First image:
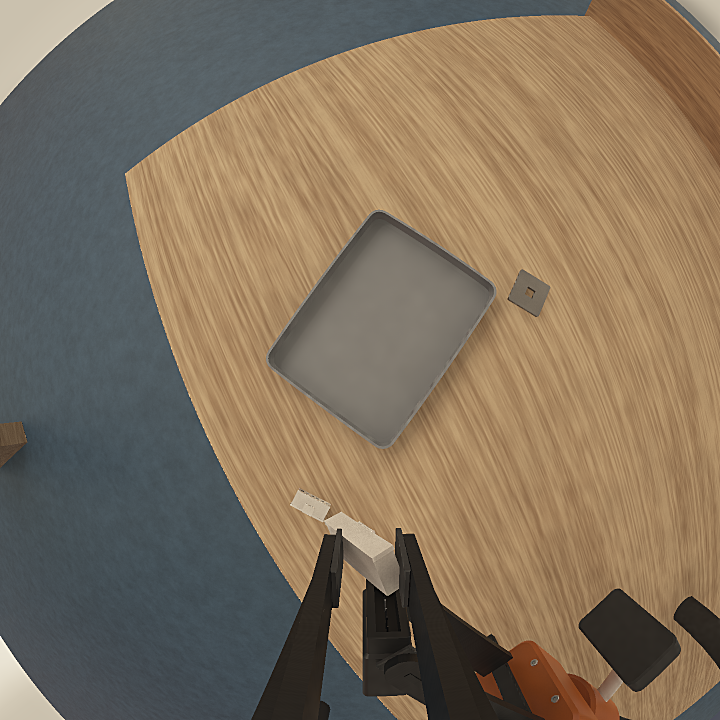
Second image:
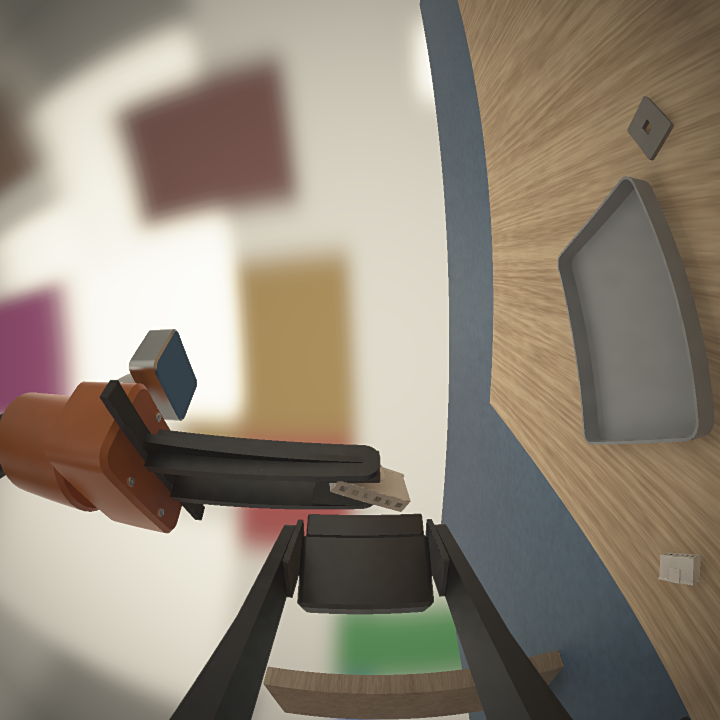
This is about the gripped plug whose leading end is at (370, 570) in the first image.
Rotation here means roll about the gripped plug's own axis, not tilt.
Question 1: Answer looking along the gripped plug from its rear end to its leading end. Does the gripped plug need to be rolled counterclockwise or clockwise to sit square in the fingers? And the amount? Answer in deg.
clockwise, 31.1 deg
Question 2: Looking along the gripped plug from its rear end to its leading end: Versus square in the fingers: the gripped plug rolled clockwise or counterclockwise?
counterclockwise
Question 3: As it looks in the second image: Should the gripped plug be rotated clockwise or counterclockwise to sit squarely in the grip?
counterclockwise
